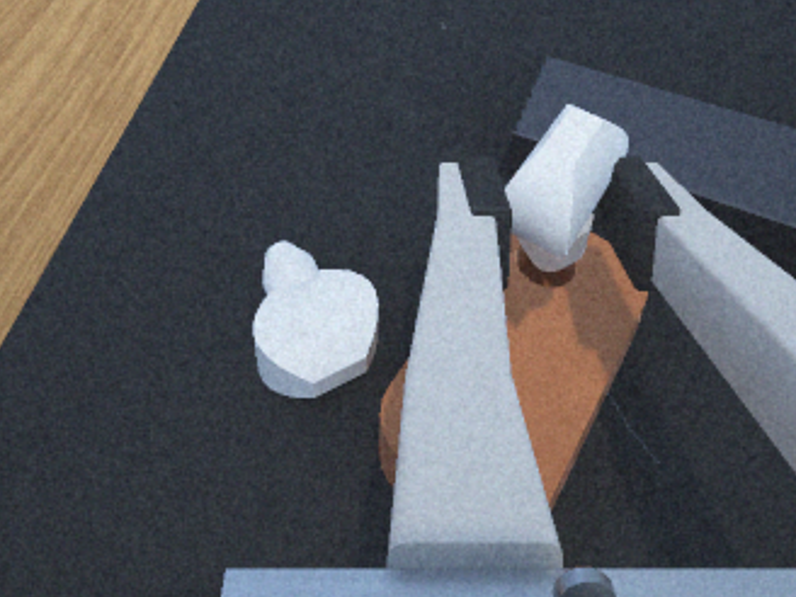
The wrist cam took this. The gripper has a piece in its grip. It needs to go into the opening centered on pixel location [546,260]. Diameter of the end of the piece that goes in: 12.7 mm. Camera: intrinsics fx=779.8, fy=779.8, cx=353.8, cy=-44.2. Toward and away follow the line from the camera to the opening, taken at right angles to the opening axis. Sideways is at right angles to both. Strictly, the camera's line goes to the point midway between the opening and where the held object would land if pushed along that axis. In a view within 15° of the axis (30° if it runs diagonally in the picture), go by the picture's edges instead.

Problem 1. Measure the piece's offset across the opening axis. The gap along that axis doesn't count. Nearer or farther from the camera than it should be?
nearer
